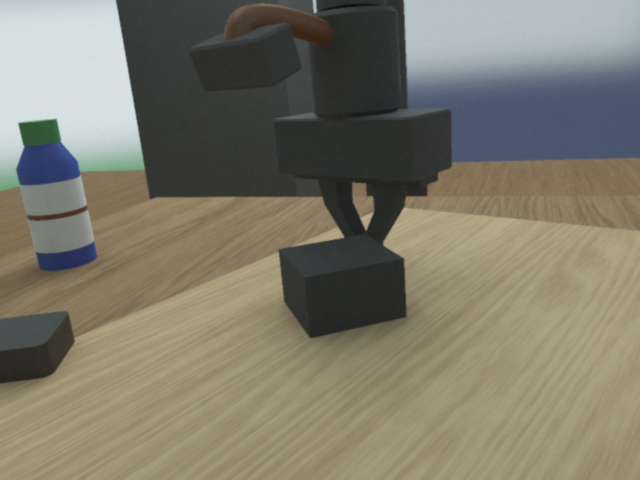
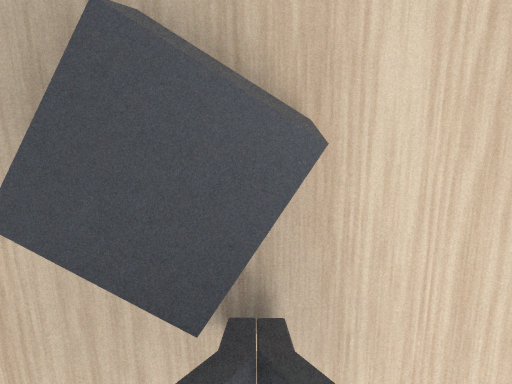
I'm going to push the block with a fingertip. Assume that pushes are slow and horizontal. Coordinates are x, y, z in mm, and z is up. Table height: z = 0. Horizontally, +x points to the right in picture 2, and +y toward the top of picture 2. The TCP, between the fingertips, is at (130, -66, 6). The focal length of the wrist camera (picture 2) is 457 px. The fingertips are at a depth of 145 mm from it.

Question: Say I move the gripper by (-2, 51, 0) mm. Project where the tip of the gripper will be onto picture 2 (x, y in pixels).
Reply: (248, 182)

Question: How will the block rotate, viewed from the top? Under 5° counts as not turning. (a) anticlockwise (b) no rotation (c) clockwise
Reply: a

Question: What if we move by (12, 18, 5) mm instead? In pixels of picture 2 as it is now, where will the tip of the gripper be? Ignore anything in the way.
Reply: (296, 294)

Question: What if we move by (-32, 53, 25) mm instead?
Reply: (115, 200)
